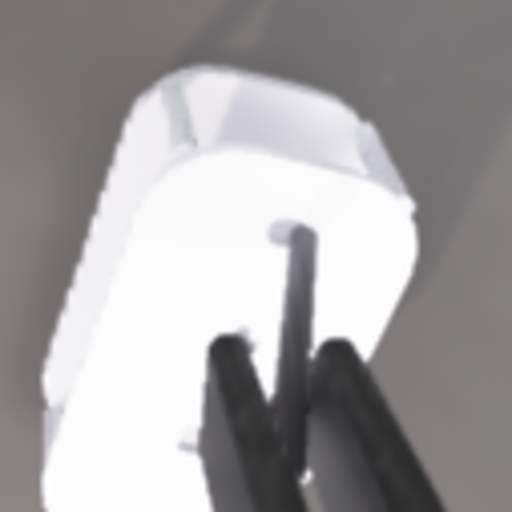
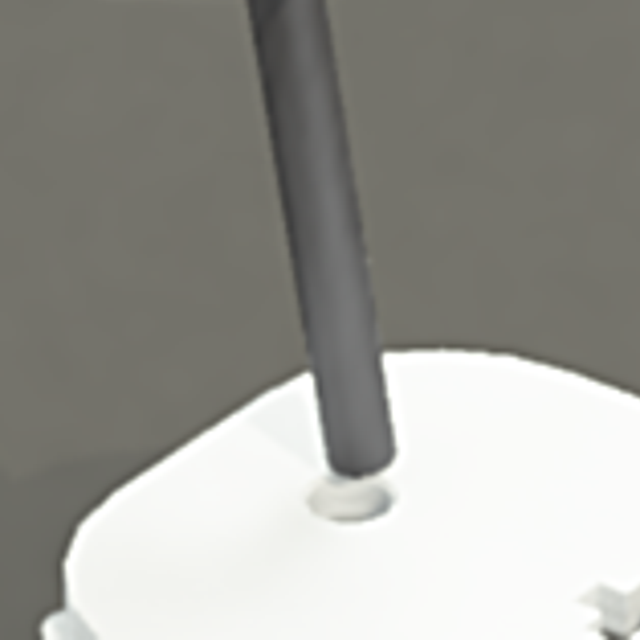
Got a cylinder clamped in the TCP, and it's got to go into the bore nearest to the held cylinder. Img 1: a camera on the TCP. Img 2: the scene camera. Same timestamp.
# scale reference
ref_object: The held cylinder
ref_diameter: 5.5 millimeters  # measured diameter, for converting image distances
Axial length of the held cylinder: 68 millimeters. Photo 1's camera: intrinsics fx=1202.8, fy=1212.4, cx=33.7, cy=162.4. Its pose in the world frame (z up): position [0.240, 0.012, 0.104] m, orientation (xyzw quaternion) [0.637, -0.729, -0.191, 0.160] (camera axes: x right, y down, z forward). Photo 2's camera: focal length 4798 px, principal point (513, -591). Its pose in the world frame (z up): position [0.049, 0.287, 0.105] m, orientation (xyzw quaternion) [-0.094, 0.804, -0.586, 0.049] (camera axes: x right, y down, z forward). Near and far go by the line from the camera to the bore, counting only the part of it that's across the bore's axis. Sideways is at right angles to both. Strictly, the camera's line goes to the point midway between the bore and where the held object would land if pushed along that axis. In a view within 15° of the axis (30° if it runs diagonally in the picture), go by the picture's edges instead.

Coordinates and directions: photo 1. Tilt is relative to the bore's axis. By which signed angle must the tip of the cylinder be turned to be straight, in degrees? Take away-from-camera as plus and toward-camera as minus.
-9°
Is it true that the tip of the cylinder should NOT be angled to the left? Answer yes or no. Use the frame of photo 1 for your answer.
no
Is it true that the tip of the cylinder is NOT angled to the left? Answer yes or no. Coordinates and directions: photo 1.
yes
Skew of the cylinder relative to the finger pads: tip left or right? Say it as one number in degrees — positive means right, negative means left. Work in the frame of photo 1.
13
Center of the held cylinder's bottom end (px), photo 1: (304, 238)
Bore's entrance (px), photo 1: (285, 233)
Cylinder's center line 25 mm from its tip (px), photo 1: (298, 311)
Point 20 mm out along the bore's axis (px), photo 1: (306, 298)
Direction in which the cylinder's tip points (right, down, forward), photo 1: [0.24, -0.41, 0.88]
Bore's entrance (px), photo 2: (349, 496)
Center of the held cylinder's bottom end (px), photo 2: (361, 453)
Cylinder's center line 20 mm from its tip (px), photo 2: (326, 240)
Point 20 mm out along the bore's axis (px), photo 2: (355, 251)
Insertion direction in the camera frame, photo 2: [-0.03, 0.95, 0.31]
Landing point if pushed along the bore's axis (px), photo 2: (361, 476)
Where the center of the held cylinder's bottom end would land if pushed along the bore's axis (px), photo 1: (302, 232)
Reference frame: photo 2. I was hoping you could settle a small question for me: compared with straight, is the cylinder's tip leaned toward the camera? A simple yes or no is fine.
No
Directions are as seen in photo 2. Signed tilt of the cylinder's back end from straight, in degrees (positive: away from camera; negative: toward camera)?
-11°
